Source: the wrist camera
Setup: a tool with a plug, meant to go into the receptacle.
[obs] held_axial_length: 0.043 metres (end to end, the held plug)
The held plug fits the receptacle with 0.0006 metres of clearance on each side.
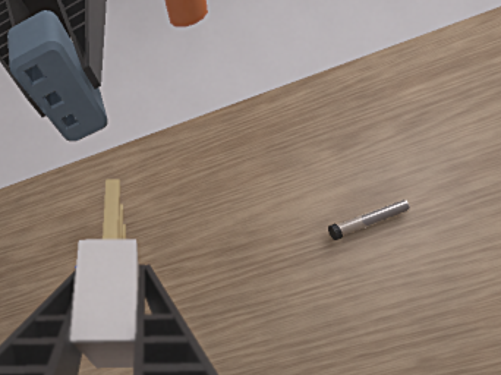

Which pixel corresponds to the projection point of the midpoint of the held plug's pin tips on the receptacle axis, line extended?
[73, 226]
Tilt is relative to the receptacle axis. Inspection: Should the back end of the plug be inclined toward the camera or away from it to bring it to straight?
The back end should be inclined 4° toward the camera.
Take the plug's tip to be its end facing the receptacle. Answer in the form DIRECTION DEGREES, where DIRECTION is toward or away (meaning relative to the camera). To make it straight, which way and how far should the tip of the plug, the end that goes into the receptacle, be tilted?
away 4
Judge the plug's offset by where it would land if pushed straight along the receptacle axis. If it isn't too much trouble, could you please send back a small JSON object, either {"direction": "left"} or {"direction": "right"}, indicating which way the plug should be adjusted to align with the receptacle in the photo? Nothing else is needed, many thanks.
{"direction": "left"}
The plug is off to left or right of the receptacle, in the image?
Right
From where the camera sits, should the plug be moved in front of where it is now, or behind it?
behind
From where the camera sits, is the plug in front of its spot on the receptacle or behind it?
in front
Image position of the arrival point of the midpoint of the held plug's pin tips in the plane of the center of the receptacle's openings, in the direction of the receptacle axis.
[87, 82]
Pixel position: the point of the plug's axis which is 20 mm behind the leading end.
[115, 269]
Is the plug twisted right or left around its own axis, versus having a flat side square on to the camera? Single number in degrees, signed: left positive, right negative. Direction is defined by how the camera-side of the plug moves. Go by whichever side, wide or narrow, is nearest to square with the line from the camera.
6
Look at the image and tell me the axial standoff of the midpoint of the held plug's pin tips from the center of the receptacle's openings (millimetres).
60.1 mm
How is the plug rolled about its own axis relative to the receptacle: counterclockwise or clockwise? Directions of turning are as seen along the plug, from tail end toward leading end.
Clockwise
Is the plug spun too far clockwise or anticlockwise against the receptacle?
clockwise
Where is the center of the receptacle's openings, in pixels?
[53, 100]
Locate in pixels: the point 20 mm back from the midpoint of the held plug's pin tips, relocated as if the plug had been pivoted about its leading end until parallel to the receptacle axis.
[131, 265]
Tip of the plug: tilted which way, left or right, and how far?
13° to the right
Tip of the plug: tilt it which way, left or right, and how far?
13° to the left
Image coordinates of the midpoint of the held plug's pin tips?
[117, 207]
